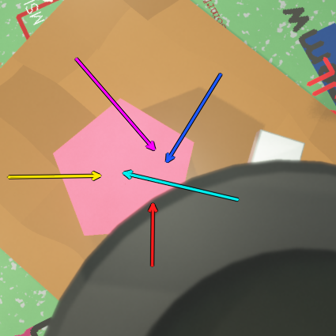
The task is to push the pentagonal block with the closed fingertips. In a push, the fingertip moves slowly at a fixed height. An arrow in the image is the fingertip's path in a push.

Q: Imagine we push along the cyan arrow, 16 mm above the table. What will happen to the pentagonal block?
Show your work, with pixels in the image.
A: The push goes from (237, 199) to (124, 173).
In the image, it goes mostly left.
The center of mass is at (128, 173).
The push's line passes through the center of mass.
Pushing left, through the center of mass, slides it with almost no turn.
Answer: It slides along with almost no turn.
